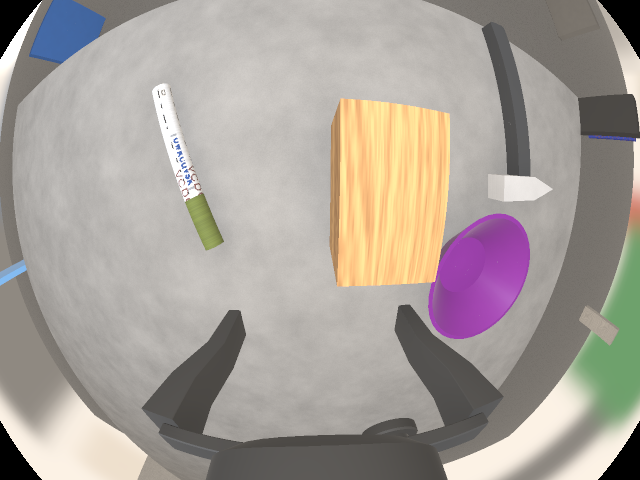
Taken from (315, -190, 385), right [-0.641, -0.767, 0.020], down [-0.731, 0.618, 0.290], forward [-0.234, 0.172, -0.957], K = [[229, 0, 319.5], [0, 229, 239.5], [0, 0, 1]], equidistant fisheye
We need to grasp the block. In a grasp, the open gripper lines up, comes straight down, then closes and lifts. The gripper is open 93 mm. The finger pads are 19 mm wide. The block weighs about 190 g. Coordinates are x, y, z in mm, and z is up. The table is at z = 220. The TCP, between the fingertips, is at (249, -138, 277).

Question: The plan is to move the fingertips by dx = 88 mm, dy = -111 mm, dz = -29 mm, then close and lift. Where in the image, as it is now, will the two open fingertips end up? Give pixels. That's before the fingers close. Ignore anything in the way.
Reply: (289, 89) and (434, 97)

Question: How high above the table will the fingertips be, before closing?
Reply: 27 mm

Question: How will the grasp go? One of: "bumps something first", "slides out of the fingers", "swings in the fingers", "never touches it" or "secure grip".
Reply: never touches it
